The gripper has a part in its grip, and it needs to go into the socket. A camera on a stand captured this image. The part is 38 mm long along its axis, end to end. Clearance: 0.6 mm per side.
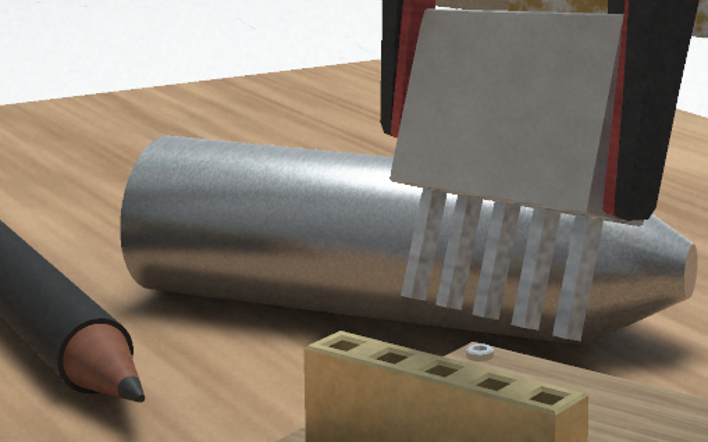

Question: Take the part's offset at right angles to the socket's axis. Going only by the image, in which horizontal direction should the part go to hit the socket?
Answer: Leftward
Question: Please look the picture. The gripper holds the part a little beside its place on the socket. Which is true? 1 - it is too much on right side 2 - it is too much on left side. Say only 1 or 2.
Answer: 1
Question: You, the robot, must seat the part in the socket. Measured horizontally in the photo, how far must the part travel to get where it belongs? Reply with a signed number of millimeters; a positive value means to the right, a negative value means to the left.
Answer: -5.6 mm
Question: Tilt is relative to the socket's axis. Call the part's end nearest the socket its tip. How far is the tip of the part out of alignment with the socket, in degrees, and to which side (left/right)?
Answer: 11 degrees, left
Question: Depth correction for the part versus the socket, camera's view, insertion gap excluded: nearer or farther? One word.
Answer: farther
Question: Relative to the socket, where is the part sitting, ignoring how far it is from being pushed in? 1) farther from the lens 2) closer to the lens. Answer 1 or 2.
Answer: 2
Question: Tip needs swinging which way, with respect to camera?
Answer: Away from the camera.
